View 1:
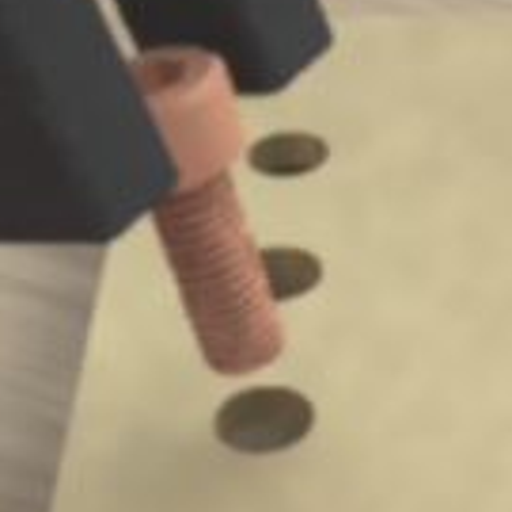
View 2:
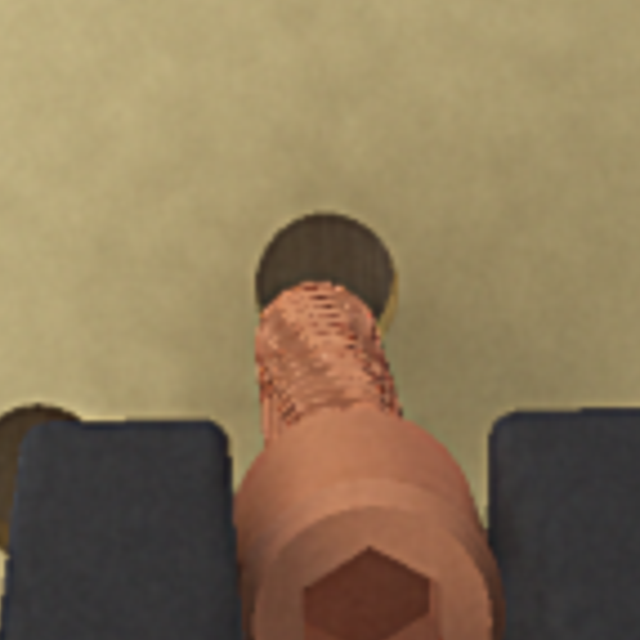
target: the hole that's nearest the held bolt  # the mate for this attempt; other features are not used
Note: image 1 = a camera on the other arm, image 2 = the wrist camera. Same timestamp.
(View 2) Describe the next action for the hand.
Swing the held bolt's rear end 3° left and 11° toward the top of the picture, pivoting on its tip. Move the held bolt 1.0 mm right and 1.8 mm toward the top of the picture. Then slide it straight in.
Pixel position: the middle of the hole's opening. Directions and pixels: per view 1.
[264, 418]
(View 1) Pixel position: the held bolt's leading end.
[246, 351]
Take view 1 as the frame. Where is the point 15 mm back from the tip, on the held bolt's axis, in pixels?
[196, 213]
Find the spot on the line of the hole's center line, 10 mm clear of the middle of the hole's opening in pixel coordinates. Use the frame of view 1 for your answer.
[252, 335]
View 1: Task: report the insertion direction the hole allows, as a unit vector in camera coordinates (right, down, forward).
[0.02, 0.76, 0.65]
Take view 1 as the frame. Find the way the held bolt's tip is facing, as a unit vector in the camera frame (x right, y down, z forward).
[0.21, 0.78, 0.59]
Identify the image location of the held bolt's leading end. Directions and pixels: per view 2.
[316, 343]
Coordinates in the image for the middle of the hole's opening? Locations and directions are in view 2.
[326, 288]
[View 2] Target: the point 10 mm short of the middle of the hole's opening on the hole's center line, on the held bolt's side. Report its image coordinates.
[334, 325]
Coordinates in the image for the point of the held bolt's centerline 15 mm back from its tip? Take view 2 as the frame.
[342, 472]
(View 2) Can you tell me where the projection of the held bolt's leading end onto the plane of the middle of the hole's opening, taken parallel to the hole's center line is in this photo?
[312, 317]
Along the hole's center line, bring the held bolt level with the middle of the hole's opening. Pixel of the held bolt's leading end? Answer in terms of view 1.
[254, 406]
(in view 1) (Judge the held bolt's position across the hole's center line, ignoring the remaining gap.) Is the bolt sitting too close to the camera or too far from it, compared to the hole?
Too far
